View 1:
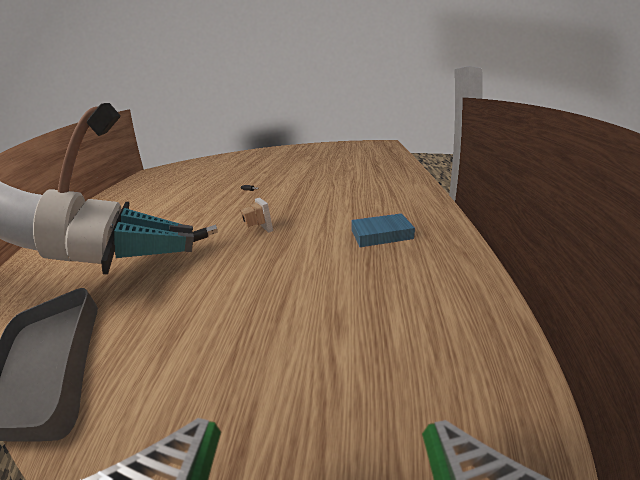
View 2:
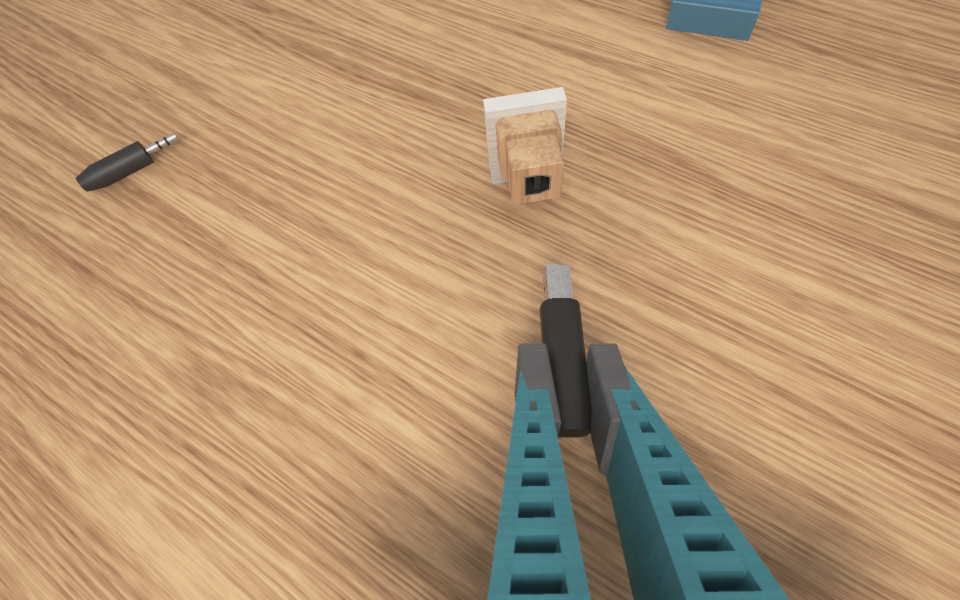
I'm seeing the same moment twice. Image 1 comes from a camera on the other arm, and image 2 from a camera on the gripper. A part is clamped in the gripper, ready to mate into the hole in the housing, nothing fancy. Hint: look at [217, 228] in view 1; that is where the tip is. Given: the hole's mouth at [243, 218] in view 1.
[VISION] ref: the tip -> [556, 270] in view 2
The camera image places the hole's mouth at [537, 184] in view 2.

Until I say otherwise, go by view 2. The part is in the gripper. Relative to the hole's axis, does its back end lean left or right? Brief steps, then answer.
Tip at [556, 270]
30 mm back along its center line: [564, 363]
If it were straight, that would be at [577, 361]
The difference has a component of 12.8 px left
At about 3.64 px/mm, that's 12.8 / 3.64 = 3.5 mm
Its back end leans asin(3.5 / 30) = 7° that way, so its tip points right
Final answer: Left

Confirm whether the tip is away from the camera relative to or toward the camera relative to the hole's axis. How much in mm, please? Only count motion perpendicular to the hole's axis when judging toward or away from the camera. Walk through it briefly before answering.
View 2: tip at [556, 270], hole at [537, 184]
View 1: tip at [217, 228], hole at [243, 218]
Let g be the gap along the axis, d the offset away from view 2's camera, and s the offset to the right in view 2
s ≈ -0.5 mm
In view 2 it looks 26.2 mm out along the axis: 0.77 g + 0.64 d = 26.2
In view 1 it looks 0.4 mm across the axis (down is positive): 0.97 d + 0.25 s = 0.4
Solving: g = 33.6 mm, d = 0.5 mm
Final answer: Away, 0.5 mm

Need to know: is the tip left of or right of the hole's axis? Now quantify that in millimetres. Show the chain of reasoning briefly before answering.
Tip at [556, 270], hole at [537, 184]
Gap along the axis ≈ 33.6 mm
Pushed straight in, it lands at [536, 186]
Its miss has a component of 1.4 px left
Scale that way ≈ 3.03 px/mm
Offset = 1.4 / 3.03 = 0.5 mm
Final answer: Left, 0.5 mm
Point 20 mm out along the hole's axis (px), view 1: [228, 224]
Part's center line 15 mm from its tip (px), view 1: [204, 232]
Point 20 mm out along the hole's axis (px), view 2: [548, 233]
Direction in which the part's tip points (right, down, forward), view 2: [-0.01, -0.88, 0.47]
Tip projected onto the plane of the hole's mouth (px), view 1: [243, 219]
